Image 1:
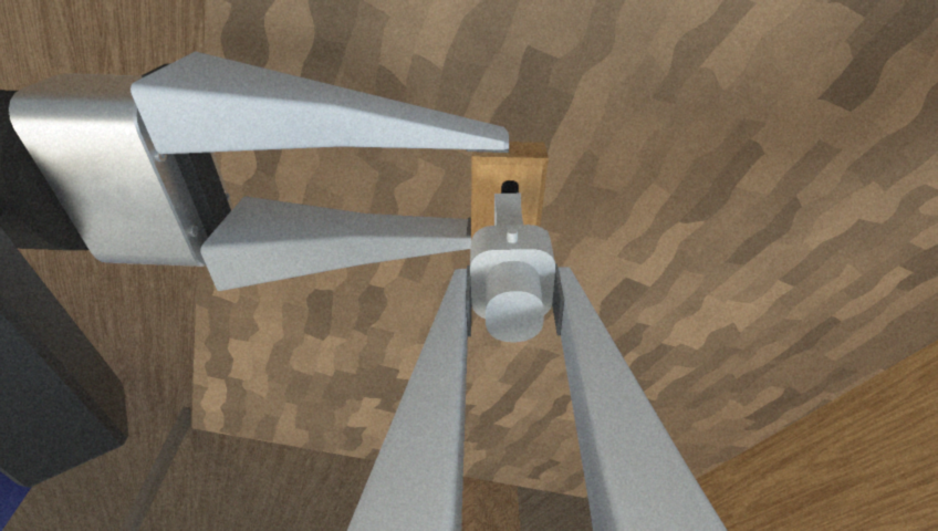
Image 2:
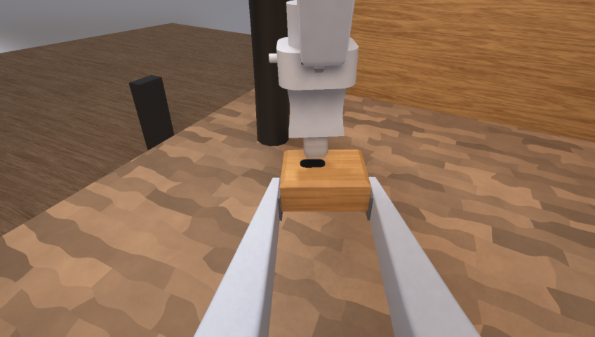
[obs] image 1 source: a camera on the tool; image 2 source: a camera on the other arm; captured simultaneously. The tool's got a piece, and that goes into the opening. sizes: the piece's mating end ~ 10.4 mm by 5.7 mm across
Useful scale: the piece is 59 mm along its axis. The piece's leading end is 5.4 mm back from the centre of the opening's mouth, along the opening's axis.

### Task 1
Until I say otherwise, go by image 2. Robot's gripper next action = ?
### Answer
Roll the piece 3° clockwise, as seen from its back end. Shift the piece 1.4 mm to the left and 1.4 mm away from the viewer. Then slide it straight in.
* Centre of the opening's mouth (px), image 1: (509, 193)
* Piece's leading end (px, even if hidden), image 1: (506, 204)
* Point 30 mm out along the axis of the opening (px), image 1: (513, 239)
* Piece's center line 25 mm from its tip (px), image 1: (509, 243)
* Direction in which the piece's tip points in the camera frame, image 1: [0.01, -0.61, 0.79]
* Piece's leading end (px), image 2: (315, 155)
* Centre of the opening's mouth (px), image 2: (312, 163)
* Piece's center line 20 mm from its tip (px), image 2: (315, 113)
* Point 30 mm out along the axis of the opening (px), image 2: (312, 100)
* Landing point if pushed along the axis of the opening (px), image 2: (315, 165)
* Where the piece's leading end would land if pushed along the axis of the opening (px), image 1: (505, 196)

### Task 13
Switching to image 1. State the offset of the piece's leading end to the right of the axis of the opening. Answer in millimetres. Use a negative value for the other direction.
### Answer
-1.6

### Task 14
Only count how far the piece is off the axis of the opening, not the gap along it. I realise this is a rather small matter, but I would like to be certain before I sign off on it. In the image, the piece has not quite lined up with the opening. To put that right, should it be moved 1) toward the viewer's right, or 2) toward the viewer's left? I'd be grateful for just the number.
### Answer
1

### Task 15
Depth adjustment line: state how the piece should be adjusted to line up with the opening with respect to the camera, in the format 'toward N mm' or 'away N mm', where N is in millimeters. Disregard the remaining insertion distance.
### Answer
toward 1.2 mm
